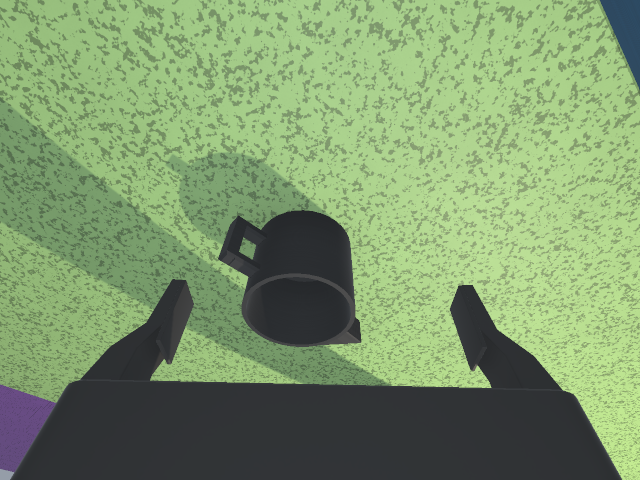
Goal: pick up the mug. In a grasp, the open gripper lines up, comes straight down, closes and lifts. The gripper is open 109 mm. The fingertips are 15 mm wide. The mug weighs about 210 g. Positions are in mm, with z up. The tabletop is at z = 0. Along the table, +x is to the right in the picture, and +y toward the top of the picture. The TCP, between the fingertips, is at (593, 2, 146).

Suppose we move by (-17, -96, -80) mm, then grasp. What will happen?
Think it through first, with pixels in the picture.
Open fingertips: (228, 298) and (371, 301)
Their height above the table: 66 mm
Way in: clear.
The fingers overlap it by 10 mm from their tips.
Width at the pads: 85 mm
Once gripped, the pads press on it head-on.
Weight: about 210 g
Center of mass: (296, 269), 8 mm horizontally from the middle of where it's gripped
The pads can hold that.
Answer: It's held firmly, and lifts cleanly.
